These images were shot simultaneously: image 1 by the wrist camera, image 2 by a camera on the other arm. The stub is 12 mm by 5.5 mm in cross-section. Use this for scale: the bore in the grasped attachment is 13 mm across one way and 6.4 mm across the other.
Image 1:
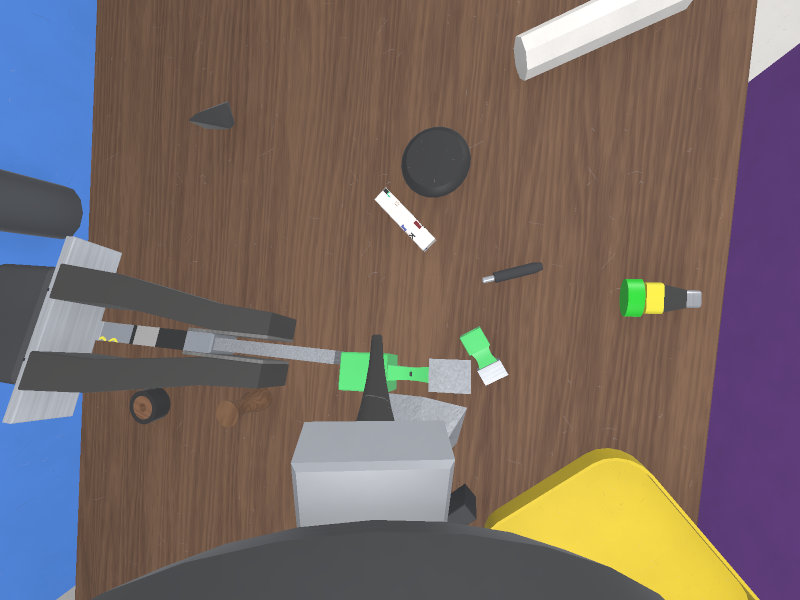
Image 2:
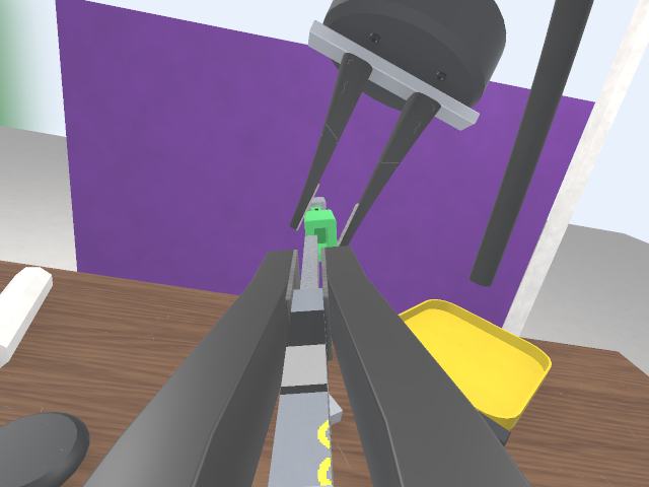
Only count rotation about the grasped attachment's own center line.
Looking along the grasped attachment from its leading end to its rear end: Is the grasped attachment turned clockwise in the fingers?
No
